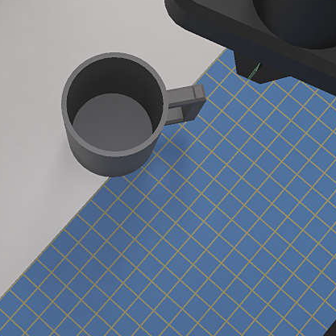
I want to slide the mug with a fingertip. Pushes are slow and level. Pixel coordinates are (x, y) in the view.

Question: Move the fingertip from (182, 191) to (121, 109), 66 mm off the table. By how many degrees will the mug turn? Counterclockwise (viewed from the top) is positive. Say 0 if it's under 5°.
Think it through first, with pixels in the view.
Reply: In the view, it goes mostly up.
The center of mass is at (121, 120). Projected to the push's height, it's at (122, 112).
The push's line passes through the center of mass.
Pushing up, through the center of mass, slides it with almost no turn.
Answer: 0
